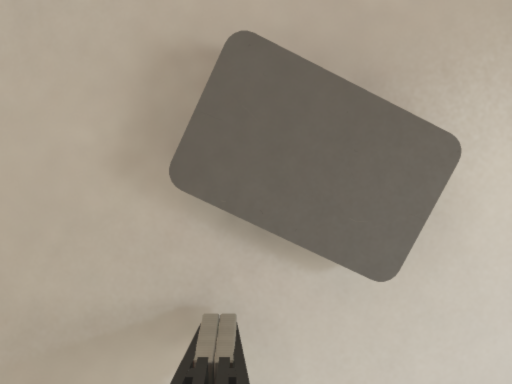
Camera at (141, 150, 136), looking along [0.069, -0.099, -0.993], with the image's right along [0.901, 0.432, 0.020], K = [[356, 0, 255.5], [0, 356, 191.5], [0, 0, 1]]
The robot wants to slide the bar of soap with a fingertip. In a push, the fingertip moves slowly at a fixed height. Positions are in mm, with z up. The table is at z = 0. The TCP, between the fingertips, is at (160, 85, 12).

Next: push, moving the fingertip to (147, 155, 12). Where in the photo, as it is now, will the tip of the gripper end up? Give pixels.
(270, 143)

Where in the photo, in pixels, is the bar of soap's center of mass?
(309, 160)

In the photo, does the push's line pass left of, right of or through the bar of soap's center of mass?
Left of it

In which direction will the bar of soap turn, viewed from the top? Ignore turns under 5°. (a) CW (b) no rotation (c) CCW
a

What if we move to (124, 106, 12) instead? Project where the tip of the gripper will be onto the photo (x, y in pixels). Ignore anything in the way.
(152, 240)
